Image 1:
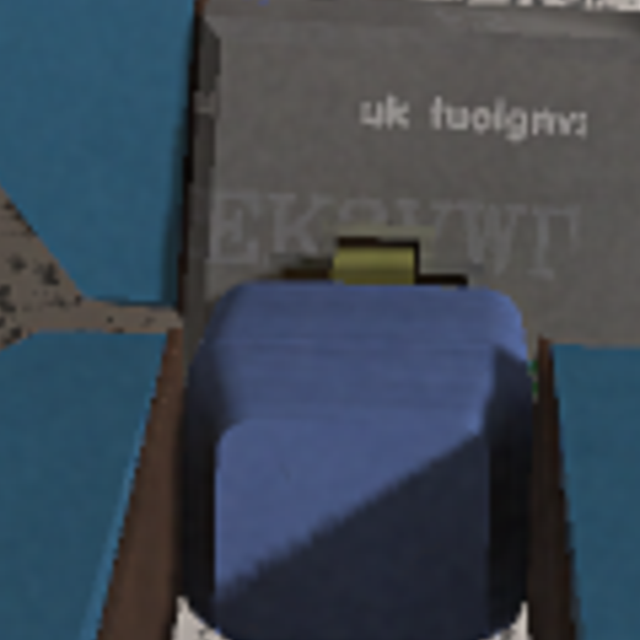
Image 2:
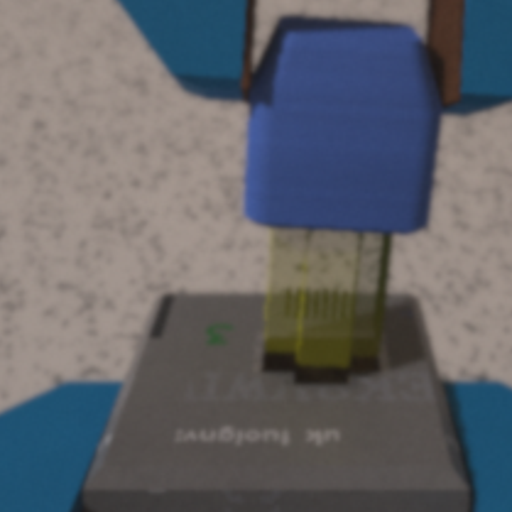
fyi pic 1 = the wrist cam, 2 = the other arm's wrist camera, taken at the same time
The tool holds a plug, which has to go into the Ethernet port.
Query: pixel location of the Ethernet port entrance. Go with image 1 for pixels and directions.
(372, 325)
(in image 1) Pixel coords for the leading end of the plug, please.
(374, 334)
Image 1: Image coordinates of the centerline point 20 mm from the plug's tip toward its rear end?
(361, 443)
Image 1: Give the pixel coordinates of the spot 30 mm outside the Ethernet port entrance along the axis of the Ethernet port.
(398, 504)
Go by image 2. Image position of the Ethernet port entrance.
(320, 354)
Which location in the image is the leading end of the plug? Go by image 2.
(320, 338)
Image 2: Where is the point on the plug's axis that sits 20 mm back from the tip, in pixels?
(336, 155)
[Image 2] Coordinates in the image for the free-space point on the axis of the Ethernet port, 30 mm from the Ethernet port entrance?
(321, 71)
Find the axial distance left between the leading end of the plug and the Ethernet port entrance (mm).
1.8
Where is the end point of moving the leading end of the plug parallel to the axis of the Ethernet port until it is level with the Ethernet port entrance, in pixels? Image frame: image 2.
(320, 353)
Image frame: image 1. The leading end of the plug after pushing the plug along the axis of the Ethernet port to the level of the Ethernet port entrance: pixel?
(372, 326)
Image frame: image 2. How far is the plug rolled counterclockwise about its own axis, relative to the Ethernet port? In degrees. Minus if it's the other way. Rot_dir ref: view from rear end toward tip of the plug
2
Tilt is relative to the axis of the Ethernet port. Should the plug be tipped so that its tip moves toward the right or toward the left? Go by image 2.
Its tip should move toward the right.
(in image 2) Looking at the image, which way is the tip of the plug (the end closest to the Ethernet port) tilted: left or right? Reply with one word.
left
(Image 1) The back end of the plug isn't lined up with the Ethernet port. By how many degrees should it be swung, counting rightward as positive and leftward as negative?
+4°
